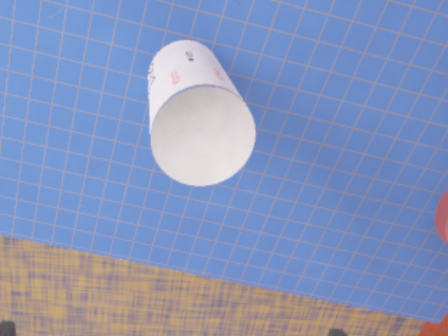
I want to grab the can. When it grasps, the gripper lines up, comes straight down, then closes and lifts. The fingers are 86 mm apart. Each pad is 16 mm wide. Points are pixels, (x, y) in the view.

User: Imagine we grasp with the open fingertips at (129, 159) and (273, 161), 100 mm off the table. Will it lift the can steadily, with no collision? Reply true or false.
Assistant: false
